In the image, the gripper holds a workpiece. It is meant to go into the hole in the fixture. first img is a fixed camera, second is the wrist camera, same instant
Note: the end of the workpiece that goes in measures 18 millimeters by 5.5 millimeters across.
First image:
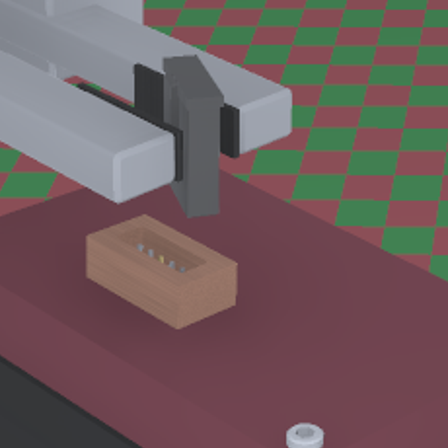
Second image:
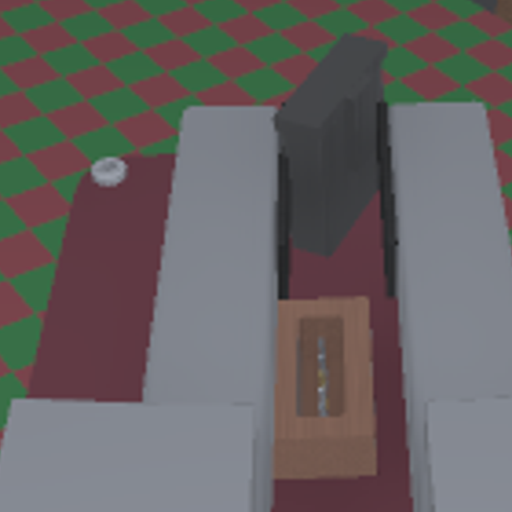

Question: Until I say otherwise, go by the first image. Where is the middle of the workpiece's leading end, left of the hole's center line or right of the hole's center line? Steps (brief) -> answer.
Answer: Leading end at (191, 194), hole at (161, 249)
Gap along the axis ≈ 16.4 mm
Pushed straight in, it lands at (189, 280)
Its miss has a component of 28.5 px right
Scale that way ≈ 5.76 px/mm
Offset = 28.5 / 5.76 = 4.9 mm
So: right
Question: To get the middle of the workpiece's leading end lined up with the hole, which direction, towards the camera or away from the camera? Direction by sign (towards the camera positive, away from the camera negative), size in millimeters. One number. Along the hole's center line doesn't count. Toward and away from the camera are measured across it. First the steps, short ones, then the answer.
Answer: The first image: leading end at (191, 194), hole at (161, 249)
The second image: leading end at (341, 211), hole at (320, 364)
Let g be the gap along the axis, d the offset away from the first image's camera, and s the offset to the right in the first image
s ≈ 4.9 mm
In the first image it looks 9.1 mm out along the axis: 0.89 g + 0.46 d = 9.1
In the second image it looks 20.0 mm out along the axis: 0.69 g - 0.53 d + 0.5 s = 20.0
Solving: g = 16.3 mm, d = -11.8 mm
So: -11.8
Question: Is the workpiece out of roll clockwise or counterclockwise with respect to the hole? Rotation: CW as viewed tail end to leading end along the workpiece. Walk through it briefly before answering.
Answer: Across its leading end, its midline runs from (175, 196) to (206, 193)
Matched to the hole, that would run from (178, 199) to (203, 190)
So it's rolled about 27° clockwise
So: clockwise
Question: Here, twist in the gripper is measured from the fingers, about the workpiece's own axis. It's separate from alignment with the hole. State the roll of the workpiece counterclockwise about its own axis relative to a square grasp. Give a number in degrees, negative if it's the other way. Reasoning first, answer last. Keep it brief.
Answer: Across its leading end, its midline runs from (175, 196) to (206, 193)
Square in the fingers, that would run from (178, 199) to (203, 190)
So it's rolled about 27° clockwise
So: -27
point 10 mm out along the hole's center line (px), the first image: (162, 198)
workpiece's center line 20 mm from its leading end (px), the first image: (192, 86)
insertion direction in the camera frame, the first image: [-0.08, 0.95, 0.29]
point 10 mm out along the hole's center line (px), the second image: (315, 311)
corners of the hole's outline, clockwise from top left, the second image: (297, 317), (343, 315), (346, 415), (296, 418)
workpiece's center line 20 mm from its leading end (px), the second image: (332, 90)
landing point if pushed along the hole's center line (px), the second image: (348, 300)
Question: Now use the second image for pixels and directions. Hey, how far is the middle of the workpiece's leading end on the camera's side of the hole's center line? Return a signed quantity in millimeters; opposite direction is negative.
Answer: -12.1
